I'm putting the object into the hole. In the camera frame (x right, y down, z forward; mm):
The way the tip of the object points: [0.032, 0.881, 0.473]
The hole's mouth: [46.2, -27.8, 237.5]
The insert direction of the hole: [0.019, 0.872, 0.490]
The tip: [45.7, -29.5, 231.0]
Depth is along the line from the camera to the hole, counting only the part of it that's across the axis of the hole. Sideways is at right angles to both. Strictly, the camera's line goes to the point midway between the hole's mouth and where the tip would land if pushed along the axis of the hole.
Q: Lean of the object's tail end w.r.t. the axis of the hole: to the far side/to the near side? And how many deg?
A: Far side, 1 degree
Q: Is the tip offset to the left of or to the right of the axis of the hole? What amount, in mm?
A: Right, 0.5 mm
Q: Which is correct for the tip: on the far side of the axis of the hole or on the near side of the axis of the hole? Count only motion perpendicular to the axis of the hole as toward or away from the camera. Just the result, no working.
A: Near side
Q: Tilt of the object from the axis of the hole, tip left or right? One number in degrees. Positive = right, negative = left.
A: 1
